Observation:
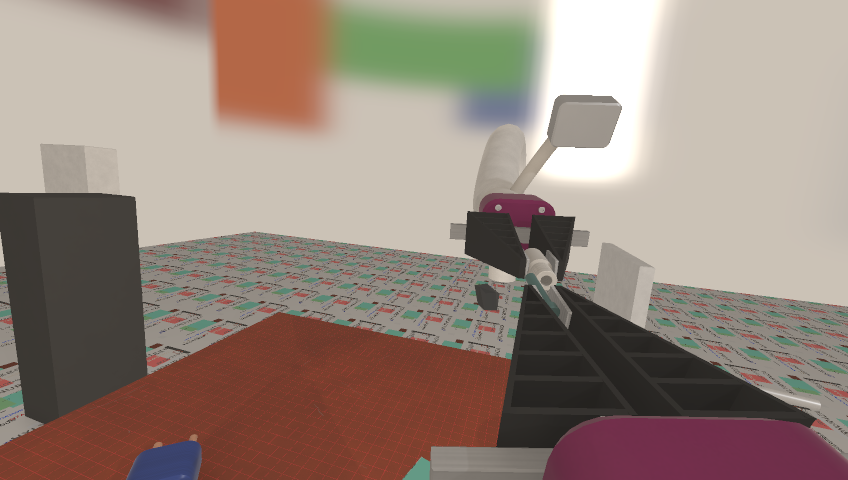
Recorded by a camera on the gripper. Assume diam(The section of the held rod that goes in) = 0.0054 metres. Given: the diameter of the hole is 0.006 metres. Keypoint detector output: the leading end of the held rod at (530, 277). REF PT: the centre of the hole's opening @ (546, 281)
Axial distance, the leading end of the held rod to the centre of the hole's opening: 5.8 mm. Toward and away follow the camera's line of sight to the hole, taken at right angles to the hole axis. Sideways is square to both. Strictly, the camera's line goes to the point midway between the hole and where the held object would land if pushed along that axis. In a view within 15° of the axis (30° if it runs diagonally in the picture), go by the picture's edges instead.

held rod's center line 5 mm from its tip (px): (533, 282)
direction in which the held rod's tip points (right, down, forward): [-0.02, -0.42, 0.91]
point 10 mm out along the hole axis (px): (551, 288)
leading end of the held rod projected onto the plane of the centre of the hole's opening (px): (528, 273)
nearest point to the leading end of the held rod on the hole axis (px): (549, 285)
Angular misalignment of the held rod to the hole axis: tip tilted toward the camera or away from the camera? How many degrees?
toward, 12 degrees
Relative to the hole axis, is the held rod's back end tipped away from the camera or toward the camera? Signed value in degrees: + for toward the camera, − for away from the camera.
-12
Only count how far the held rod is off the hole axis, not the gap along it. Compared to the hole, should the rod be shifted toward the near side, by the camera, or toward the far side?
Toward the far side, 9 mm.
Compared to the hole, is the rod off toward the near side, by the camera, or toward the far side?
Toward the near side, 9 mm.
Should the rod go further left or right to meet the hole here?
right
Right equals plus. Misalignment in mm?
-6 mm
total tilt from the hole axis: 12 degrees
